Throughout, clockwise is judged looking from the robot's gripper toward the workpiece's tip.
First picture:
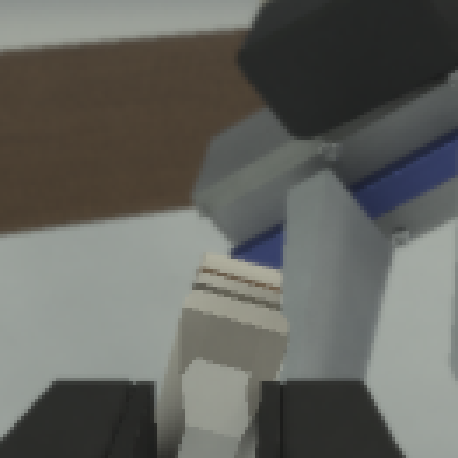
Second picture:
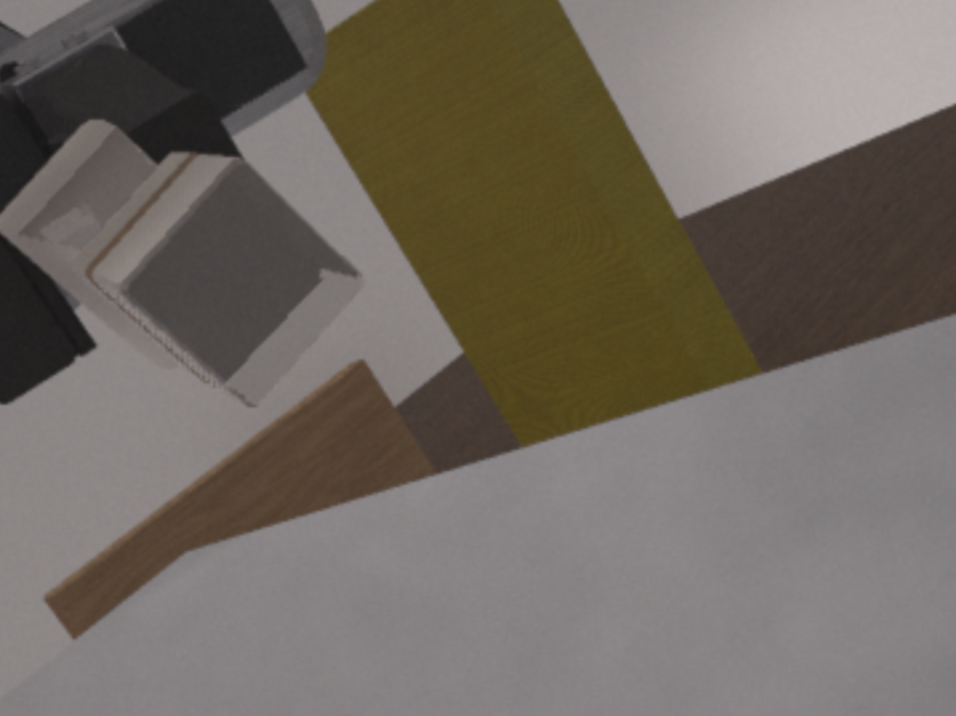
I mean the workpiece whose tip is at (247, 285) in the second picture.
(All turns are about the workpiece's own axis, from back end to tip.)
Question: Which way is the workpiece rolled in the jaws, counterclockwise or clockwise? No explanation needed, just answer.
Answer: clockwise
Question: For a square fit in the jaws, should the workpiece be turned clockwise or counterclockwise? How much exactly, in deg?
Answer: 15° counterclockwise
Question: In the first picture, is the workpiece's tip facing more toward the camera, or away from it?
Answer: away
